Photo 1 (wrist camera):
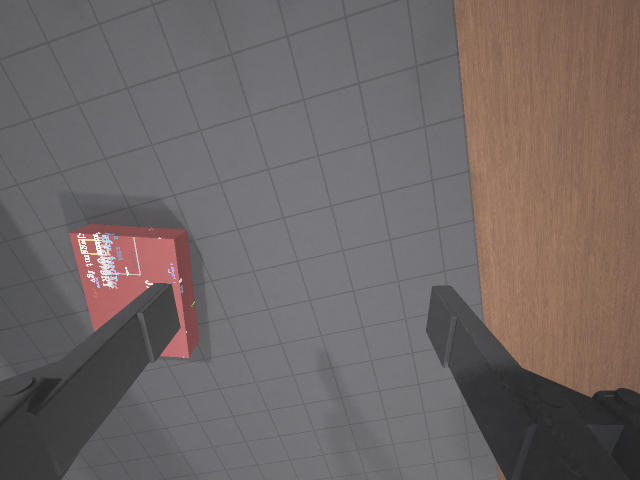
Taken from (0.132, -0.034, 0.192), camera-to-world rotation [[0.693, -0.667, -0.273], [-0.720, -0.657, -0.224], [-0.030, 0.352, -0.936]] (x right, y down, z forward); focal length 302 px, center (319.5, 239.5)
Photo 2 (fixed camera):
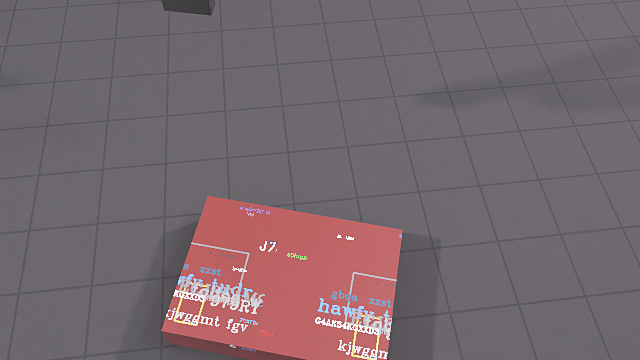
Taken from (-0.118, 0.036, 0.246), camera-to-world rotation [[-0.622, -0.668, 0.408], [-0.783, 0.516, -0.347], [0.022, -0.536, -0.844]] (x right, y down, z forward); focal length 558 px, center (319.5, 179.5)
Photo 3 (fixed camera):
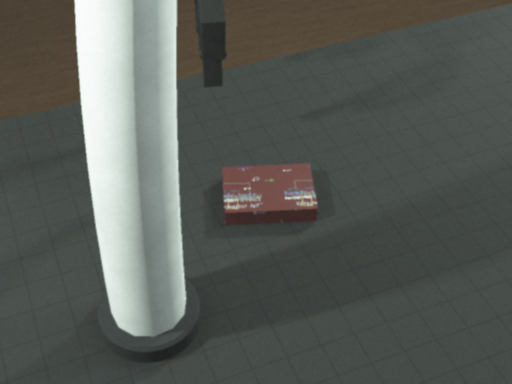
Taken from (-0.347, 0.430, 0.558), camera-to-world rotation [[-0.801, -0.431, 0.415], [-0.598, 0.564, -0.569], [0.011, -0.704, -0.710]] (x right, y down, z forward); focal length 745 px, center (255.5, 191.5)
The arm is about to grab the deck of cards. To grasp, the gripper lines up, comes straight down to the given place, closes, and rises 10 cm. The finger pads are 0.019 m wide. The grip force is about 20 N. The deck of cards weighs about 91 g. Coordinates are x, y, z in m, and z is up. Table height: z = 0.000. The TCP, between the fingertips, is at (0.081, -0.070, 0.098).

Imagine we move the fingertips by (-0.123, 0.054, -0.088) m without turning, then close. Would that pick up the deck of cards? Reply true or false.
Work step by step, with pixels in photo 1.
Open fingertips: (75, 295) and (202, 296)
Their height above the table: 0.010 m
Way in: clear.
The fingers overlap it by 0.008 m from their tips.
Width at the pads: 0.066 m
Once gripped, the pads press on it head-on.
Weight: about 91 g
Center of mass: (141, 293), 0.002 m horizontally from the middle of where it's gripped
The pads can hold that.
Answer: true
